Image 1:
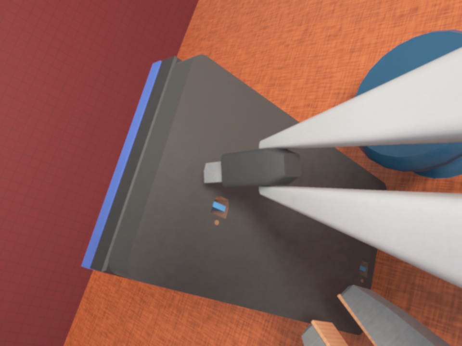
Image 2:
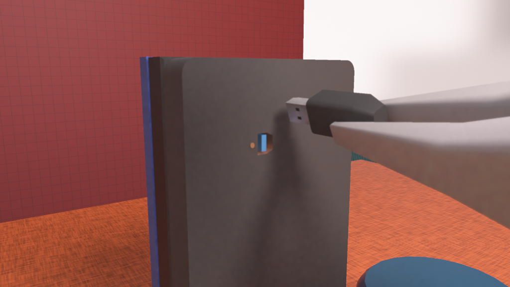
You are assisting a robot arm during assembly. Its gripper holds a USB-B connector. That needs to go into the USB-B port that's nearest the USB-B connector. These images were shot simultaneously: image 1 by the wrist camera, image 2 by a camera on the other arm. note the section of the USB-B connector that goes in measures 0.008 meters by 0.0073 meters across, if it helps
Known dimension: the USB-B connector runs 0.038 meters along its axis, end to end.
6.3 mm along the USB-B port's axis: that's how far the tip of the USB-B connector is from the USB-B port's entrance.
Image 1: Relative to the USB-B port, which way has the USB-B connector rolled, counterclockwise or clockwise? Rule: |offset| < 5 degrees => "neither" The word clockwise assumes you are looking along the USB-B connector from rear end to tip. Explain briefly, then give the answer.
Across its tip, its midline runs from [211, 163] to [212, 182]
Matched to the USB-B port, that would run from [213, 164] to [209, 182]
So it's rolled about 22° counterclockwise
Answer: counterclockwise
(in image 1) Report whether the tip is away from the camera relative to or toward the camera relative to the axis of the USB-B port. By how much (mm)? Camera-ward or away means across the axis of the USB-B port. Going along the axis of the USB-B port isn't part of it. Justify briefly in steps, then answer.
Image 1: tip at [211, 173], USB-B port at [220, 206]
Image 2: tip at [293, 107], USB-B port at [265, 143]
Let g be the gap along the axis, d the offset away from image 1's camera, and s the offset downward in image 1
s ≈ -13.0 mm
In image 1 it looks -4.1 mm out along the axis: 0.65 g + 0.76 d + 0.04 s = -4.1
In image 2 it looks -15.6 mm across the axis (down is positive): 0.82 d + 0.57 s = -15.6
Solving: g = 6.2 mm, d = -10.0 mm
Answer: toward, 10.0 mm
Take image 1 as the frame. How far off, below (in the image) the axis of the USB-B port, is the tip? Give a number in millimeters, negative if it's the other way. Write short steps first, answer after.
Tip at [211, 173], USB-B port at [220, 206]
Gap along the axis ≈ 6.3 mm
Pushed straight in, it lands at [201, 173]
Its miss has a component of 33.0 px up in the image
Scale that way ≈ 2.55 px/mm
Offset = 33.0 / 2.55 = 12.9 mm
Answer: -12.9
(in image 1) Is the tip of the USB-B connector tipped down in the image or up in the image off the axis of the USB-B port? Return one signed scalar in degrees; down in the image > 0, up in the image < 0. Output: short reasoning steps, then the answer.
Tip at [211, 173]
30 mm back along its center line: [273, 166]
If it were straight, that would be at [270, 170]
The difference has a component of 4.1 px up in the image
At about 3.08 px/mm, that's 4.1 / 3.08 = 1.3 mm
Its rear end leans asin(1.3 / 30) = 2° that way, so its tip points down in the image
Answer: 2
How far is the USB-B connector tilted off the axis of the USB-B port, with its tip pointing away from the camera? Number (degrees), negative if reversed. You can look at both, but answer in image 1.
-3
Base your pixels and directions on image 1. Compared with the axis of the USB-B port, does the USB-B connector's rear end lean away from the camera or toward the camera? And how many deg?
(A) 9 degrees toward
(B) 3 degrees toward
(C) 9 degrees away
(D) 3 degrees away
D
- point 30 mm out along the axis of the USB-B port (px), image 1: [276, 209]
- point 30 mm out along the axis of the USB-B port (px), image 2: [323, 155]
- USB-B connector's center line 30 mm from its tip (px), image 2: [360, 117]
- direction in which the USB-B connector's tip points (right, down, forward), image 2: [-0.67, -0.17, 0.72]
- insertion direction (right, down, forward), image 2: [-0.62, -0.14, 0.77]
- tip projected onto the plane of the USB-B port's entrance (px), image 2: [282, 106]
